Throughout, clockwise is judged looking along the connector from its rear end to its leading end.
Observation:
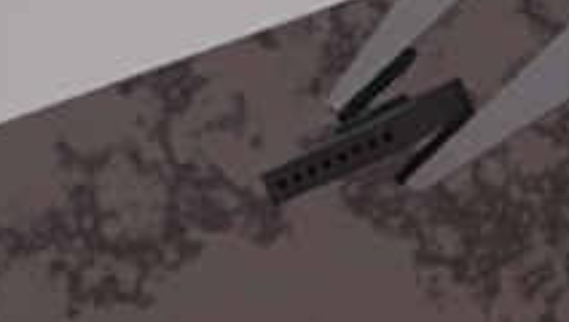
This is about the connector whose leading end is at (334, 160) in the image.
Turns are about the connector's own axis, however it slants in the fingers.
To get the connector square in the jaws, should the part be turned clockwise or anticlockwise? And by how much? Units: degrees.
20° clockwise

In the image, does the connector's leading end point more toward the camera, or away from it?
toward
